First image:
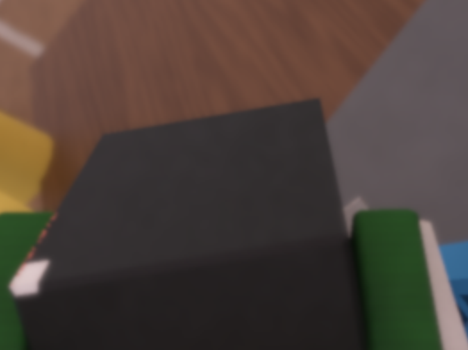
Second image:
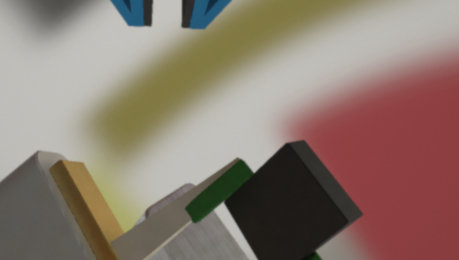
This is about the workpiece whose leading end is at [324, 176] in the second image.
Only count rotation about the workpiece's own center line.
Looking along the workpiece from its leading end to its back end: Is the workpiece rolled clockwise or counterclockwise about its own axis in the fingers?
clockwise

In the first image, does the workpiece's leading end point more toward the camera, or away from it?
away

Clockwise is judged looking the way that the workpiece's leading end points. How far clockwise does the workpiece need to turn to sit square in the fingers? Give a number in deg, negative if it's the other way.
10
